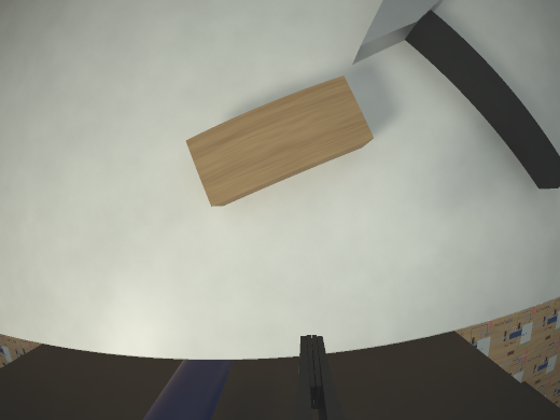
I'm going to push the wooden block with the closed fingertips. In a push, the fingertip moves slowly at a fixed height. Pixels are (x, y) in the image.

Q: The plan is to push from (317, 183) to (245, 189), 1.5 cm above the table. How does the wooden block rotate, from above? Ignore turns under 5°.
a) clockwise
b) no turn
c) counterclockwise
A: a
